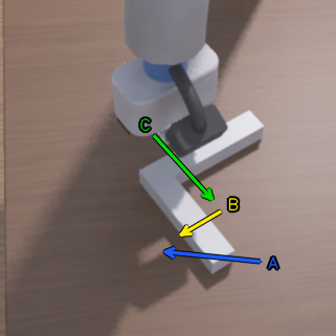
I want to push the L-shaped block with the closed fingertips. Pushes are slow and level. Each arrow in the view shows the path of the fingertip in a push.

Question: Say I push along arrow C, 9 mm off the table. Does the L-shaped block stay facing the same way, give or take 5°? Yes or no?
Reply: Yes
